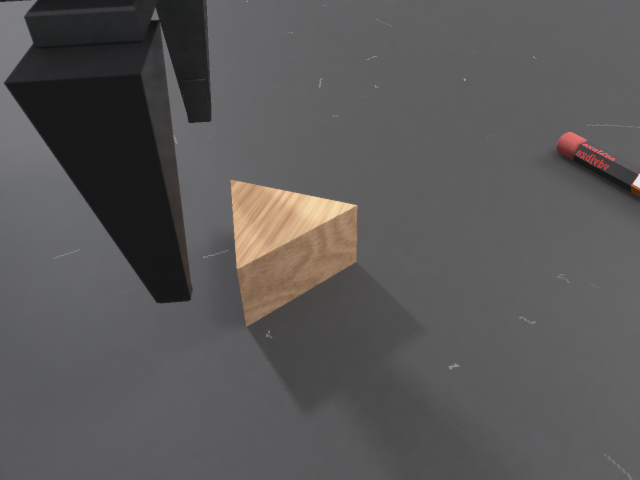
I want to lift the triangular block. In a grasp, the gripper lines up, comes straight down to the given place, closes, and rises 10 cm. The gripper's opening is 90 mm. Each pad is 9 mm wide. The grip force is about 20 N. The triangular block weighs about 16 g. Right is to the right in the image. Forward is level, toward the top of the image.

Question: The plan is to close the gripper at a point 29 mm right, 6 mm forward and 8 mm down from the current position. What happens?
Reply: A finger catches its edge, and pushes it aside.
